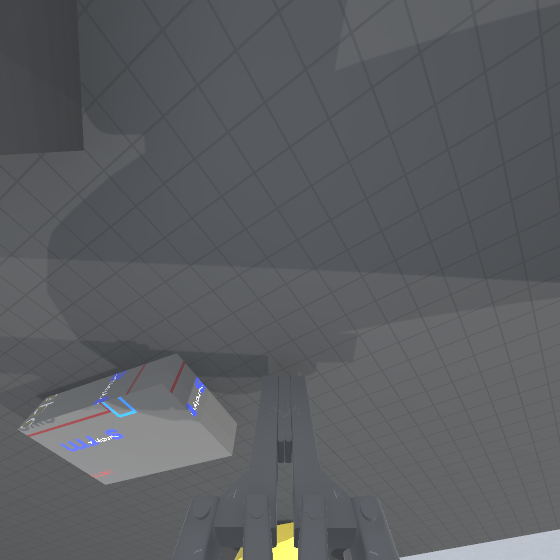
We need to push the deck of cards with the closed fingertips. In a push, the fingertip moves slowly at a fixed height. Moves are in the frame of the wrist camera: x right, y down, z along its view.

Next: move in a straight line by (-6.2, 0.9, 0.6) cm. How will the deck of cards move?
It slides, and turns counterclockwise by about 15° (seen from above).

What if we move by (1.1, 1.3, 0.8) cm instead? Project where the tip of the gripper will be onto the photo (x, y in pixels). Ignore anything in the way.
(307, 407)

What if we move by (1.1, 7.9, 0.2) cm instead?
(307, 559)
